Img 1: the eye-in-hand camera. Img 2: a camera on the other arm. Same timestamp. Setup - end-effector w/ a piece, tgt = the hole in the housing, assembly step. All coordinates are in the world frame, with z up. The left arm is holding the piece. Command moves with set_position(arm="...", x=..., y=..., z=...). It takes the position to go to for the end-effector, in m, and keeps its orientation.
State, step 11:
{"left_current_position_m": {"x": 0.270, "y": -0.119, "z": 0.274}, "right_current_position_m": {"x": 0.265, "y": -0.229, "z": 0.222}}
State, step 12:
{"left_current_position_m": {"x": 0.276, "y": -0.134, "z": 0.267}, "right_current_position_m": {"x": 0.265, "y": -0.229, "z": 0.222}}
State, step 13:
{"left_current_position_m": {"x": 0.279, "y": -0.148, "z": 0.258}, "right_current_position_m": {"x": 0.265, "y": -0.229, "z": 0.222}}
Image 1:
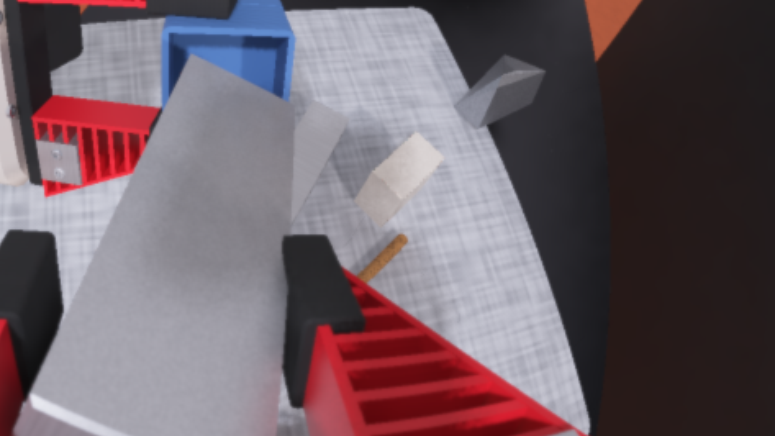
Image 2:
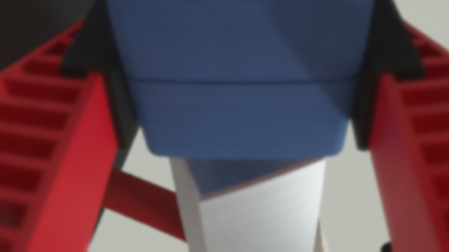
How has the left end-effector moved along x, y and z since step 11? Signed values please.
{"x": 0.009, "y": -0.029, "z": -0.016}
